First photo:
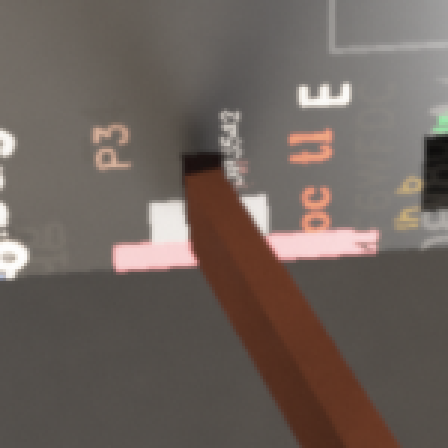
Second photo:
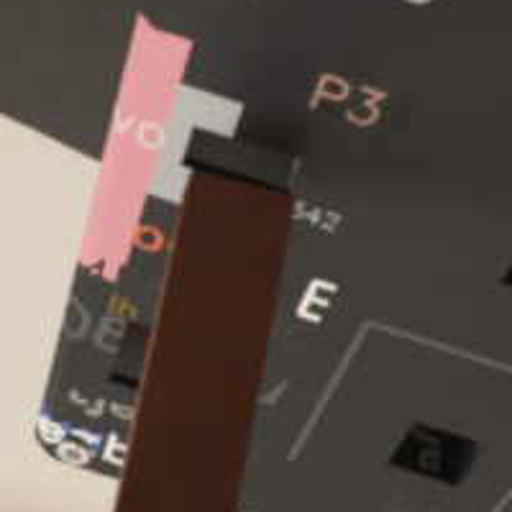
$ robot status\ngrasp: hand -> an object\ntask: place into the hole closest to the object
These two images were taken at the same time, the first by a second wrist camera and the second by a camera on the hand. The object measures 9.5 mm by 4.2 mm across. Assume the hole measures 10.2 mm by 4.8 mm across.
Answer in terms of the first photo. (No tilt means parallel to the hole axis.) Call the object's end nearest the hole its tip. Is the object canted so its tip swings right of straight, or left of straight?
Left

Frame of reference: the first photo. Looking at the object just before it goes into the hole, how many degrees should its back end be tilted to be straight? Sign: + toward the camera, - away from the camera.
-4°

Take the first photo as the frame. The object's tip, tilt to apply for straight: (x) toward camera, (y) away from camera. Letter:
x
